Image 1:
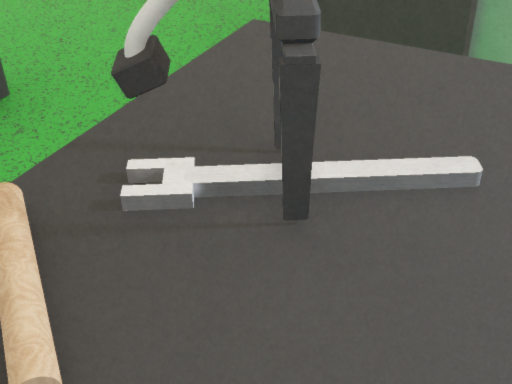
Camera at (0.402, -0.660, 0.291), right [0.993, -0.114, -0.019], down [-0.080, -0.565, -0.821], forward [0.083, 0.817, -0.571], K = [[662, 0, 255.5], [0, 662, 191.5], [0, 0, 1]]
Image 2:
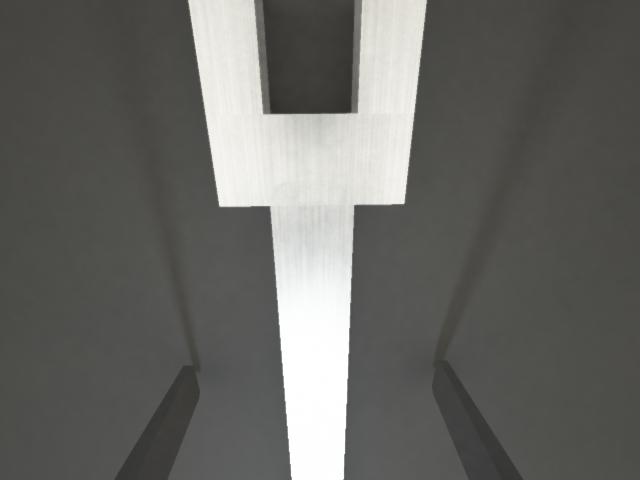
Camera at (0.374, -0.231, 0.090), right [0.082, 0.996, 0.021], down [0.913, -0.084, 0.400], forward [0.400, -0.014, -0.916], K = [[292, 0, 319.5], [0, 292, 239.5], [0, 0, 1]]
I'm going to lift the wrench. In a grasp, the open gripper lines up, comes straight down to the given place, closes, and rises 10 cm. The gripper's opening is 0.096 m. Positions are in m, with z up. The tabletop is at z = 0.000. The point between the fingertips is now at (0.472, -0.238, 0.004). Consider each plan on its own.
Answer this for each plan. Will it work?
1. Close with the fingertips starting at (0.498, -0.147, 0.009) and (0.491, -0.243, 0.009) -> No
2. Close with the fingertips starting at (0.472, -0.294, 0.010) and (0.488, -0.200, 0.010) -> Yes
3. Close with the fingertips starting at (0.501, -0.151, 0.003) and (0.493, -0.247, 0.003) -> No
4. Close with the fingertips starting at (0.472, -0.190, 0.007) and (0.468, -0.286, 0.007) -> Yes
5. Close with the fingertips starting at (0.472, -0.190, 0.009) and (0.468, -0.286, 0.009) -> Yes
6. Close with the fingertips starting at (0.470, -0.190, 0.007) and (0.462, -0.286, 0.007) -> Yes
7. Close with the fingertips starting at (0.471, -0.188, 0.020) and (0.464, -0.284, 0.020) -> No
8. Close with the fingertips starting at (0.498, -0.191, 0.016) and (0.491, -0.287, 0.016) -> No
